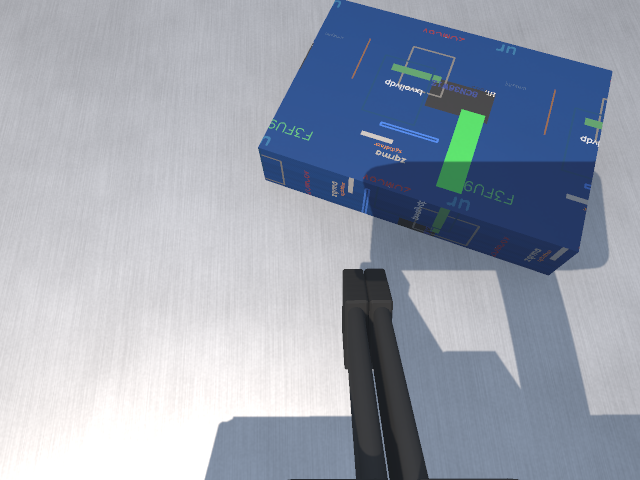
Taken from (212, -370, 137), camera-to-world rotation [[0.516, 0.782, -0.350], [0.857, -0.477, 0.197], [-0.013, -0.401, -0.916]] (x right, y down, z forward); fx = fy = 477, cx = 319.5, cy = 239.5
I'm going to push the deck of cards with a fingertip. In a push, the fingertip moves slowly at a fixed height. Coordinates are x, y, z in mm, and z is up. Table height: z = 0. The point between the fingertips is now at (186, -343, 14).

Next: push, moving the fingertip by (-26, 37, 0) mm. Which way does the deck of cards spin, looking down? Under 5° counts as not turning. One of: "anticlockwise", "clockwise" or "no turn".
no turn
